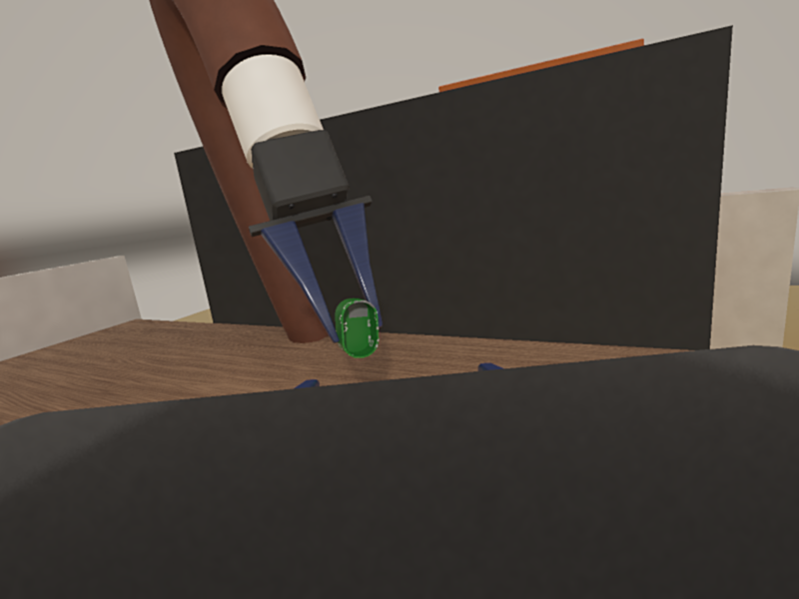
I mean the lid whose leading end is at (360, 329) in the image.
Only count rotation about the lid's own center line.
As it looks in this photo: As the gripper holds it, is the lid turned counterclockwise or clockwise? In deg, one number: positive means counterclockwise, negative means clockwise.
-14
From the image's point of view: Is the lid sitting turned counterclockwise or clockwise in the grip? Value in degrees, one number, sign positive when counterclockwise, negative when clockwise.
-14
